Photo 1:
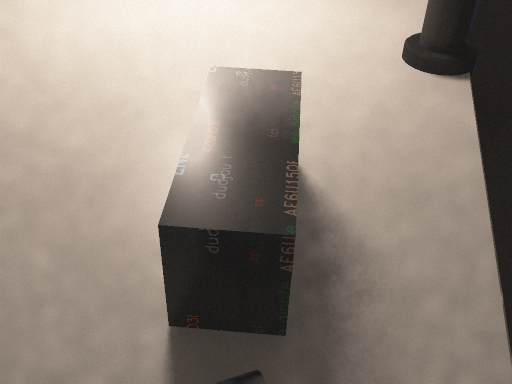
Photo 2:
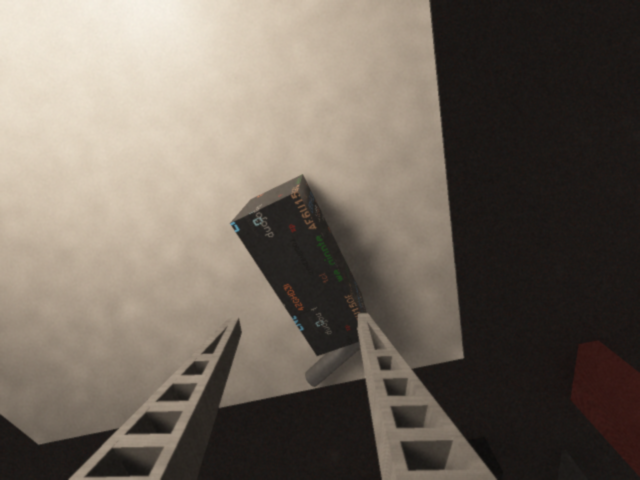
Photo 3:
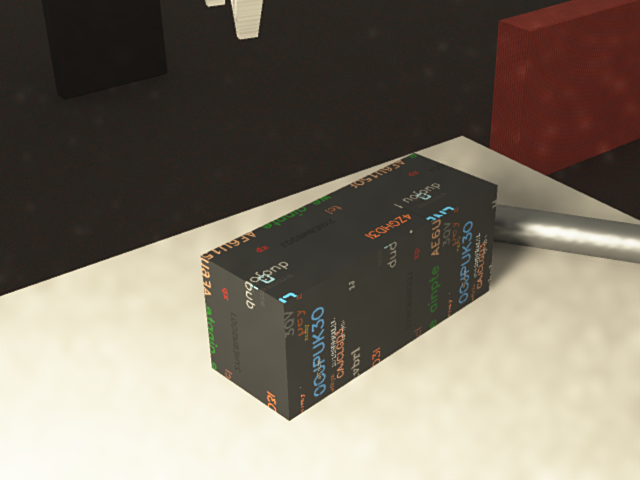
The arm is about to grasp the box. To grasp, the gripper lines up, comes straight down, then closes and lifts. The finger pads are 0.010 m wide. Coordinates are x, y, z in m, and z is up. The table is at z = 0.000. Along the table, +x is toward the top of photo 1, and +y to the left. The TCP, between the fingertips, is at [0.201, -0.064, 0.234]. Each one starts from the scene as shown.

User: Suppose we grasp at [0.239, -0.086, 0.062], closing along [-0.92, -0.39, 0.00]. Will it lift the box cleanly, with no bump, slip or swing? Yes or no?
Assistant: No

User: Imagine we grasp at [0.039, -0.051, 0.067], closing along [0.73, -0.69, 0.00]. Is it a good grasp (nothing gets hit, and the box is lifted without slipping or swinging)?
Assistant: No.

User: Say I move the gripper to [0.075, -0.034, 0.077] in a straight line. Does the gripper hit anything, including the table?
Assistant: Yes
